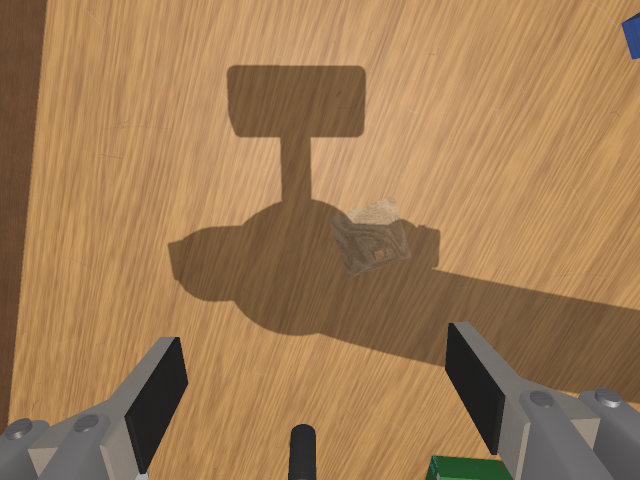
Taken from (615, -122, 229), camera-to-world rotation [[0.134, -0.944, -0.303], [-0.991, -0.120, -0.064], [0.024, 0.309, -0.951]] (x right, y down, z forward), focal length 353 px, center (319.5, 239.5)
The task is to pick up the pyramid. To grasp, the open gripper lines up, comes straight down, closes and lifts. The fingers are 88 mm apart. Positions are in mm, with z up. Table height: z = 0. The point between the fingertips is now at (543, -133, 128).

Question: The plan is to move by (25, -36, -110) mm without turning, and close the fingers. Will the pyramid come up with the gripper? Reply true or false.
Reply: false

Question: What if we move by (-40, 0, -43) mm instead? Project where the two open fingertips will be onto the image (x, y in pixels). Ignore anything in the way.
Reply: (213, 374) and (394, 365)

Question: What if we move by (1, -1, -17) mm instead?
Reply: (202, 329) and (432, 317)
